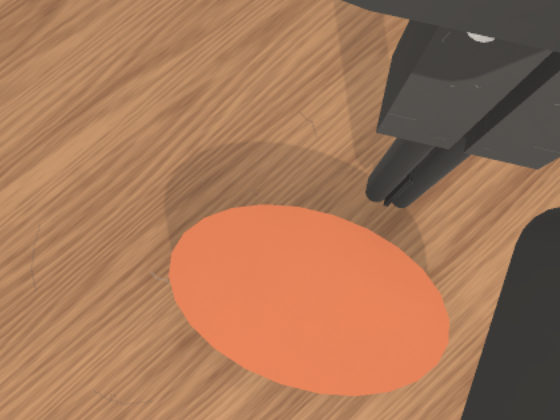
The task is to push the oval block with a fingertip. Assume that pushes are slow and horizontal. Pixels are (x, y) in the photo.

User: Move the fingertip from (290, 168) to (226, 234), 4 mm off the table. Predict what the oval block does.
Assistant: It slides, and turns counterclockwise by about 20° (seen from above).
